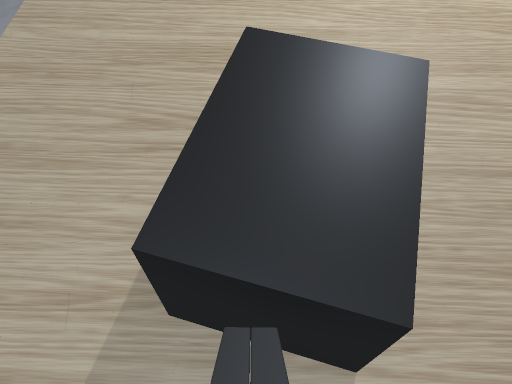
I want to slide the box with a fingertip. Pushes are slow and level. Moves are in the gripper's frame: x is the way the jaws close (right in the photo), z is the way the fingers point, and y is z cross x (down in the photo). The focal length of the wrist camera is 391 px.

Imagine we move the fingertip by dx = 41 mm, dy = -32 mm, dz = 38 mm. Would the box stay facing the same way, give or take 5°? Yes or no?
No

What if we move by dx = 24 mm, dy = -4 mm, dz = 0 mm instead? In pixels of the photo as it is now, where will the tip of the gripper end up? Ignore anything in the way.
(319, 329)

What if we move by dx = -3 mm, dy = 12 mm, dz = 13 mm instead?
(243, 344)

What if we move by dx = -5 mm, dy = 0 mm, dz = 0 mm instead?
(235, 339)

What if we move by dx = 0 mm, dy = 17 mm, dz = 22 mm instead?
(250, 342)

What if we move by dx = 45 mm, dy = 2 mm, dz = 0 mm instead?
(377, 345)

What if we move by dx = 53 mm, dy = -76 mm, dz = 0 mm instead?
(431, 123)
